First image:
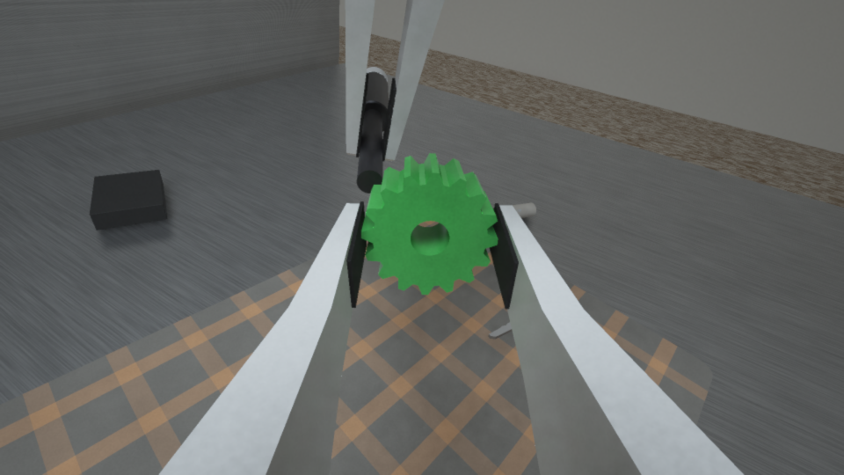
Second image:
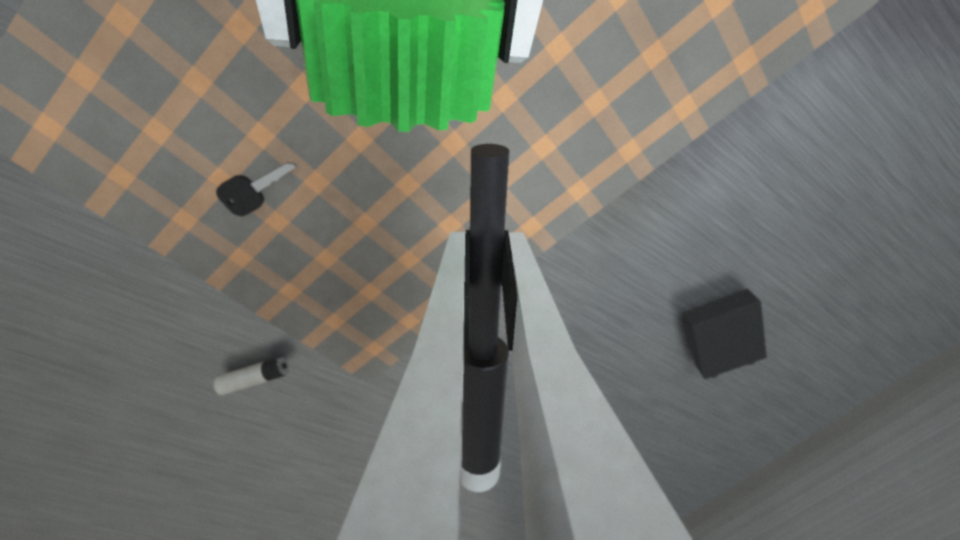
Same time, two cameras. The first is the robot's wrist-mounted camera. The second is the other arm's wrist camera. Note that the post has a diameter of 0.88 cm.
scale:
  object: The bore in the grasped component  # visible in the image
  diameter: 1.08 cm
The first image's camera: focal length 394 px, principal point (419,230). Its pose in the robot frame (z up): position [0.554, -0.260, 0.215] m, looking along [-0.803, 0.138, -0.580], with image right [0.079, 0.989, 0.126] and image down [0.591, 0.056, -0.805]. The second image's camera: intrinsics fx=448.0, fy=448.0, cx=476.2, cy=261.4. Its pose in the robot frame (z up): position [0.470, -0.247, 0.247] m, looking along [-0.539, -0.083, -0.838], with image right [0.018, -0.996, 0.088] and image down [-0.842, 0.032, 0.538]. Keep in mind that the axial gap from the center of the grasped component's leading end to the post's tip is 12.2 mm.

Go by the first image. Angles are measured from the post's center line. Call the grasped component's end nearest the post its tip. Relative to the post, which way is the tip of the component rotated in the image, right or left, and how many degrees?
Right, 3.3 degrees
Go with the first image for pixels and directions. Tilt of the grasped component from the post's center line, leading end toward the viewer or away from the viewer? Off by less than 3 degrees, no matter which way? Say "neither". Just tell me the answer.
Away
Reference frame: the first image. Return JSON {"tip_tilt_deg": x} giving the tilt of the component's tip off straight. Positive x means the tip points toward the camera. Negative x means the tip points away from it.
{"tip_tilt_deg": -8.7}
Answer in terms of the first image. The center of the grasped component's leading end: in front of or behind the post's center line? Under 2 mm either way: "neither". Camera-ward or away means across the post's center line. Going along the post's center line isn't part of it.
Behind
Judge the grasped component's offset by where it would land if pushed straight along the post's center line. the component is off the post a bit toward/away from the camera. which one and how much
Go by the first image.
away, 5.5 mm
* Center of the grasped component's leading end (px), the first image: (427,211)
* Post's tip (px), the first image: (369,182)
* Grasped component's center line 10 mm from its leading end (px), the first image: (428,225)
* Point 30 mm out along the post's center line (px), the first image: (367,234)
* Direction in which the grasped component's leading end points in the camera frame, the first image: [-0.02, -0.45, 0.89]
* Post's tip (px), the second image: (490,150)
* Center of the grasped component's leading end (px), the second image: (402,90)
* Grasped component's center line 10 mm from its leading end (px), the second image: (402,40)
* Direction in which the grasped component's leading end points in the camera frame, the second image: [-0.11, 0.75, 0.66]
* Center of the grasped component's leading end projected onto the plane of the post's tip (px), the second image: (406,147)
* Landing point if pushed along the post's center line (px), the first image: (424,192)
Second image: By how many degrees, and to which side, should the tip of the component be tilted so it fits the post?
4.9° to the right
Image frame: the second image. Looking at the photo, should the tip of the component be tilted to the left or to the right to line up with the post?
To the right.
